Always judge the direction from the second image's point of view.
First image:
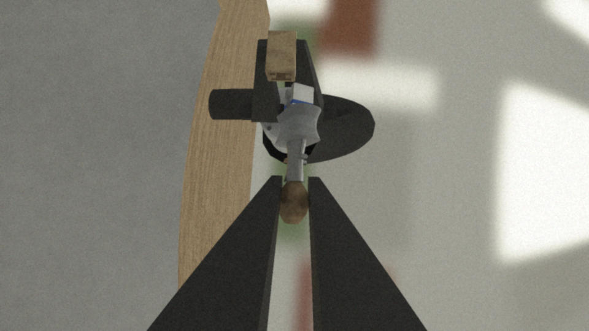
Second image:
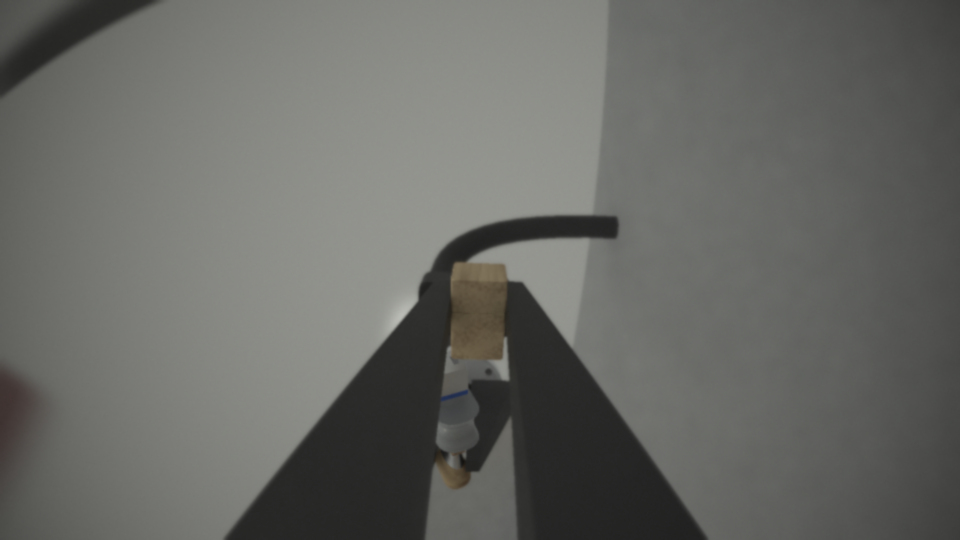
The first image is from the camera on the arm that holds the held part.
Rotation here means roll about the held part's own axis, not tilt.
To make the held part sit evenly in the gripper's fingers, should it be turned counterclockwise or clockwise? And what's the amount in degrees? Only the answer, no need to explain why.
25° clockwise
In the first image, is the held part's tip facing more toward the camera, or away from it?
Away
